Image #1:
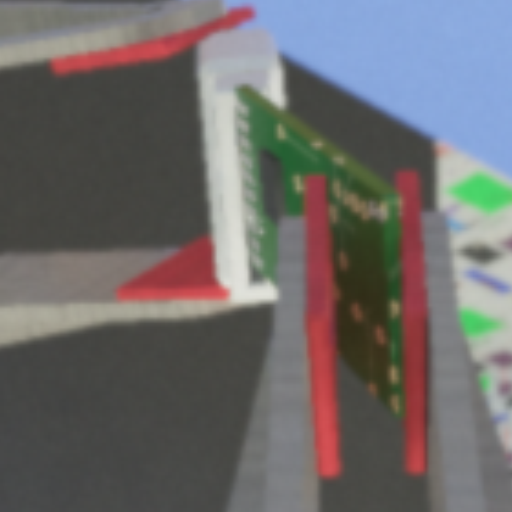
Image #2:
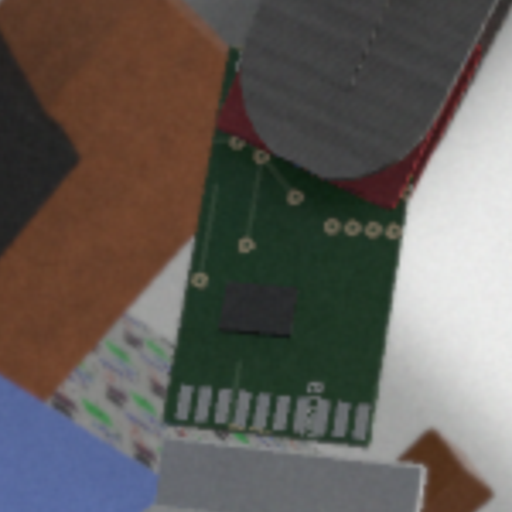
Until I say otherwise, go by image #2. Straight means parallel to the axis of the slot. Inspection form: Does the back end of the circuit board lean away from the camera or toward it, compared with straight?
The back end leans 16° away from the camera.

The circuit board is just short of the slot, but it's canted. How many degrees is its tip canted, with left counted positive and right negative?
+2°

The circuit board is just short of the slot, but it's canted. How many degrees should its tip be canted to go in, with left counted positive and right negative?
-2°

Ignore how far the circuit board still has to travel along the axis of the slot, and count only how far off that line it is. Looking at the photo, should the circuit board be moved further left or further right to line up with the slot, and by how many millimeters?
Further right, 3 mm

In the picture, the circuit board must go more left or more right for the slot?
More right
